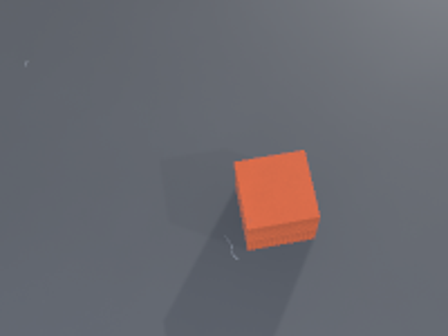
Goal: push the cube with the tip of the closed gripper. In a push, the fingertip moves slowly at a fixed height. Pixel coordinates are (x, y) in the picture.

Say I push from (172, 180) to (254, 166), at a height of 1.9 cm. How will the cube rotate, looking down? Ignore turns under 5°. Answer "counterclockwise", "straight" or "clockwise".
clockwise
